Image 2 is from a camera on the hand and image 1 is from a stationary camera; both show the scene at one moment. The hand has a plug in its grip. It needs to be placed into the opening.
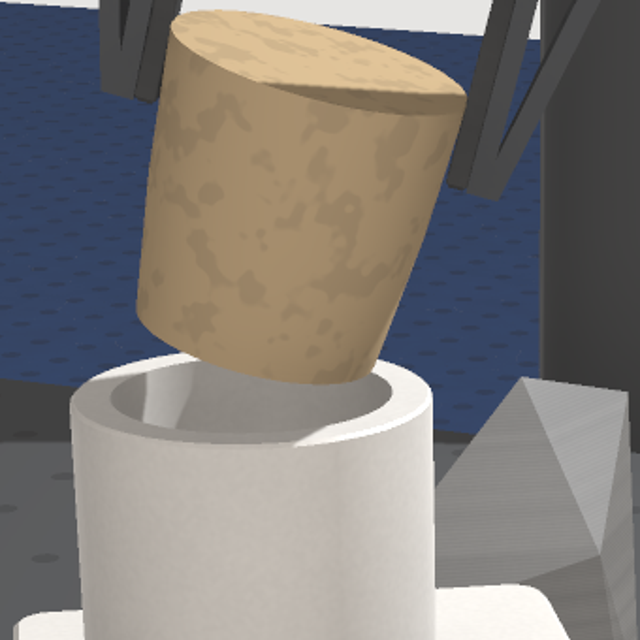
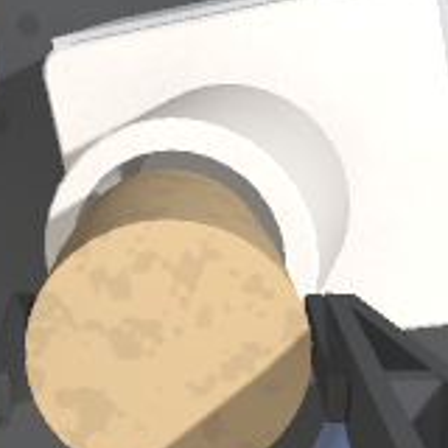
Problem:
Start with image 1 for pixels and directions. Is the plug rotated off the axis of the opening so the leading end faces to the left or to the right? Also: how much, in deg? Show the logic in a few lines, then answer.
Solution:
Leading end at (256, 334)
20 mm back along its center line: (300, 147)
If it were straight, that would be at (249, 137)
The difference has a component of 51.0 px to the right
At about 10.17 px/mm, that's 51.0 / 10.17 = 5.0 mm
Its tail end leans asin(5.0 / 20) = 14° that way, so its leading end points to the left
Answer: 14° left
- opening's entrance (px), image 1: (252, 393)
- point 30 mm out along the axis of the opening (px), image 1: (240, 97)
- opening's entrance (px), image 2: (176, 258)
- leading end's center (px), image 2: (168, 264)
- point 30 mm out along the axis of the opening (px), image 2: (104, 333)
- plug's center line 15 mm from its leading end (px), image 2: (168, 308)
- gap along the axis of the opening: 5.9 mm
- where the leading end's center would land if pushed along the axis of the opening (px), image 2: (180, 252)
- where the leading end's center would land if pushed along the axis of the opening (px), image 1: (258, 390)
